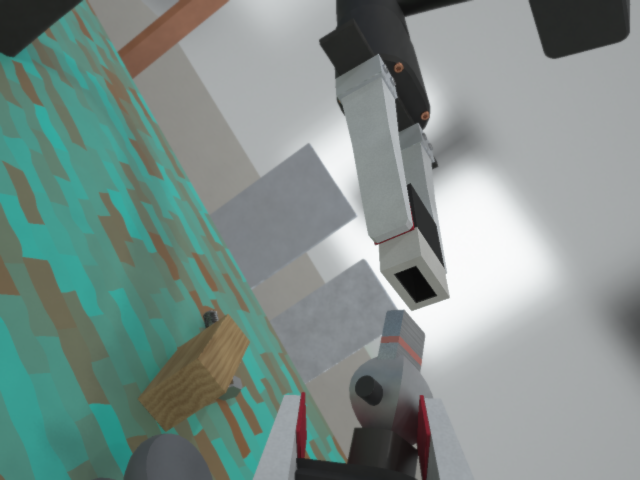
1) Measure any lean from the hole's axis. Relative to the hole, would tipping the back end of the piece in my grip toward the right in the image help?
Yes

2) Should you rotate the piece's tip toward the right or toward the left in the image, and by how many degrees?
Toward the left, 13.8°

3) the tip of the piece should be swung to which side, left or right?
left

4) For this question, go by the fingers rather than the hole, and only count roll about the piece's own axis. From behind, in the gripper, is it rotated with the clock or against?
against

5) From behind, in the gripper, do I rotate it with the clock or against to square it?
with

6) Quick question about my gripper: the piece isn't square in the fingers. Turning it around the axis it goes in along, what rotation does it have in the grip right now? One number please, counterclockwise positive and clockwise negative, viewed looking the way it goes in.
30.9°

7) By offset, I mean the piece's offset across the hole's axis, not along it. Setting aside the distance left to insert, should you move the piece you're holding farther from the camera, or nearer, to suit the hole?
Farther

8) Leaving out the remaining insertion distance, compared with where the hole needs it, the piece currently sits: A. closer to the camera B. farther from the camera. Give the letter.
A

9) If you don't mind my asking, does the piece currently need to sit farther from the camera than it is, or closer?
farther

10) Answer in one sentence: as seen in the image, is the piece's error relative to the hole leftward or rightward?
Its error is leftward.

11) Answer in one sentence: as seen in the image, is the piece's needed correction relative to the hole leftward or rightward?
Its needed correction is rightward.

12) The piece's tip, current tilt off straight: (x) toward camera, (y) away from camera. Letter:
x

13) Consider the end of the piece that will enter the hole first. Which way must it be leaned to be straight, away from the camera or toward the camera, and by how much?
Away from the camera, 9.2°

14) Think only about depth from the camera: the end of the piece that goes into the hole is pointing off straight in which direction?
Toward the camera
